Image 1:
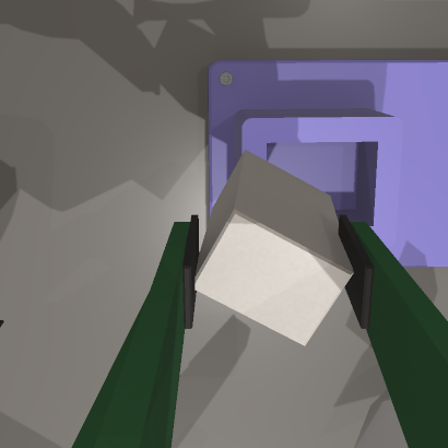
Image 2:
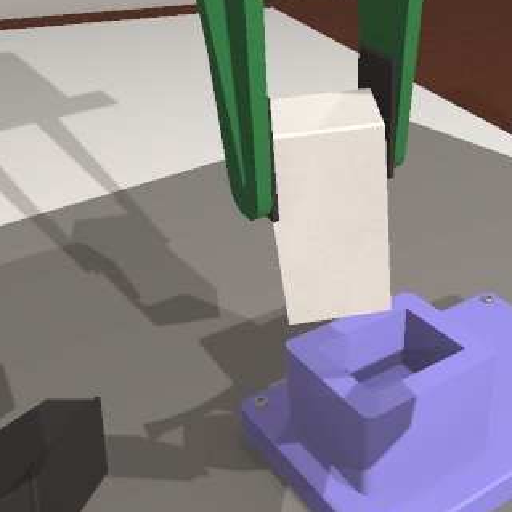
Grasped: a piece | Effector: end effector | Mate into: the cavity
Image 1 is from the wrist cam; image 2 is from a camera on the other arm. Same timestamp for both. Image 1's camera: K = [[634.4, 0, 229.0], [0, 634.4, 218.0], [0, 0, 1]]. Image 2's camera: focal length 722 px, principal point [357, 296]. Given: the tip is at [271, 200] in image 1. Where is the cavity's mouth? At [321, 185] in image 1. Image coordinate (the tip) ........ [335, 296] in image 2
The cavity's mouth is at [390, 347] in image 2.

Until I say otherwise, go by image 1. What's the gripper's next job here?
Tilt the piece's back end 7 degrees right and 4 degrees up in the image, pivoting on its tip. Roll it 28 degrees counterclockwise, as seen from its back end. Move the piece 17.5 mm right. Then push it straight in.
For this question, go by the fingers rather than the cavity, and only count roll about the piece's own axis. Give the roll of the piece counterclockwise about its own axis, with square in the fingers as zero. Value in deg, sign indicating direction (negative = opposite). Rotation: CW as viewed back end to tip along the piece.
-28
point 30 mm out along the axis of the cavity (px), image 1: [346, 210]
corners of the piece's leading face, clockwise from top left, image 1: [246, 151], [327, 195], [295, 247], [215, 205]
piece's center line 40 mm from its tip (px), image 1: [270, 262]
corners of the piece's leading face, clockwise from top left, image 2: [286, 282], [376, 269], [388, 310], [291, 324]
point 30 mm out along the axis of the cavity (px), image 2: [395, 251]
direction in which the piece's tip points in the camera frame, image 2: [0.05, 0.76, 0.65]
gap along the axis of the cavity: 22.8 mm
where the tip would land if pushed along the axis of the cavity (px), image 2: [336, 369]
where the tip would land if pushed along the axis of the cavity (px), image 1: [260, 182]
